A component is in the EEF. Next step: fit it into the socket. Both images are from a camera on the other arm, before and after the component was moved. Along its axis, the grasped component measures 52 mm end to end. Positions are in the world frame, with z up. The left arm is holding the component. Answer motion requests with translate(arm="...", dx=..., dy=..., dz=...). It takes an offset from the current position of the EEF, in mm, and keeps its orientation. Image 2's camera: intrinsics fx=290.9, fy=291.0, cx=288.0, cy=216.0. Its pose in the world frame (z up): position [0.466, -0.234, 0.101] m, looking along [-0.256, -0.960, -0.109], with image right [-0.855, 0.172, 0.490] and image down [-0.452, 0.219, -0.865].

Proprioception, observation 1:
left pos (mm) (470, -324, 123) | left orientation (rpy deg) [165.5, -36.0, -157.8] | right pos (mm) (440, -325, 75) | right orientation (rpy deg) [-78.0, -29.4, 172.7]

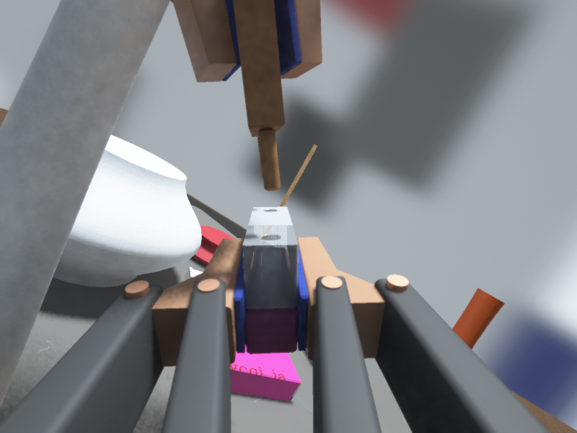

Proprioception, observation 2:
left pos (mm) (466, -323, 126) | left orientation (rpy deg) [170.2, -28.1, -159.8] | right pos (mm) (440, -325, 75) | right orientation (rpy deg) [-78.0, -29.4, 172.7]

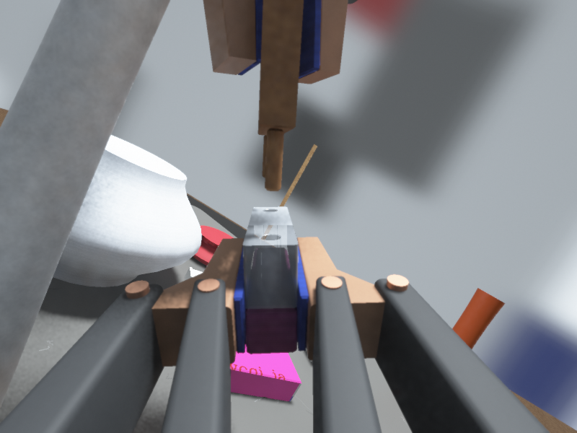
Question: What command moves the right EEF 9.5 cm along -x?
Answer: translate(arm="right", dx=-95, dy=0, dz=0)
